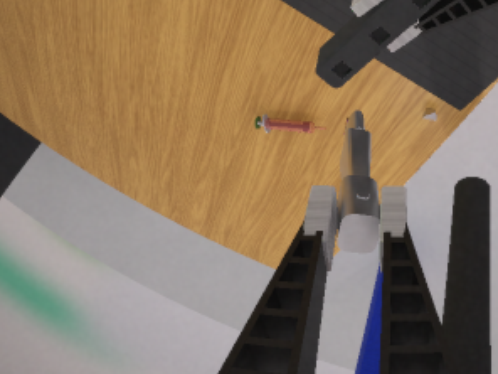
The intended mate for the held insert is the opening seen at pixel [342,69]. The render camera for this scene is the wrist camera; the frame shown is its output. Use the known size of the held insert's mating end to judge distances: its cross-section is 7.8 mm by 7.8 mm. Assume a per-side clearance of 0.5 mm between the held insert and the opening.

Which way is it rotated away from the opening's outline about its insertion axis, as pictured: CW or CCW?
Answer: CCW

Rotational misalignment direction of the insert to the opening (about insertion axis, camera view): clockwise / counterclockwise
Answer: counterclockwise

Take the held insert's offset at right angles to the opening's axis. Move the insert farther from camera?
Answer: Yes

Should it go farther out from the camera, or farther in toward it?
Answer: Farther out from the camera, 9.2 mm.

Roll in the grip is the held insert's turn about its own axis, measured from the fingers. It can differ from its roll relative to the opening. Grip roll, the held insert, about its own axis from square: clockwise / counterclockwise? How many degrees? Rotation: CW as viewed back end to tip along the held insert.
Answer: Hard to tell from this view: probably between 37° clockwise and 1° clockwise. A closer look or another angle would help.

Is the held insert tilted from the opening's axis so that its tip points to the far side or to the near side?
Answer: far side

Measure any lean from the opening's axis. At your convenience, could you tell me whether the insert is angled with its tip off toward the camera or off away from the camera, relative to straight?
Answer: Away

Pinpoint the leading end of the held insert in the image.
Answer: [353, 125]

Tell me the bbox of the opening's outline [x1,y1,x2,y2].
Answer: [331, 60, 352, 78]

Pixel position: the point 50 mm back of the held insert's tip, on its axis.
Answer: [356, 186]

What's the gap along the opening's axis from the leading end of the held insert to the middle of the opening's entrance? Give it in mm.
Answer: 67.5 mm

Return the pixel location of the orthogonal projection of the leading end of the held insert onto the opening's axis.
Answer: [335, 139]

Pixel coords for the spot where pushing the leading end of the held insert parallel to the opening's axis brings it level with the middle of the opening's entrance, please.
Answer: [356, 57]

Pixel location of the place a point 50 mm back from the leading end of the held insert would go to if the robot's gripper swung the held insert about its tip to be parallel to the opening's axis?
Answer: [351, 202]
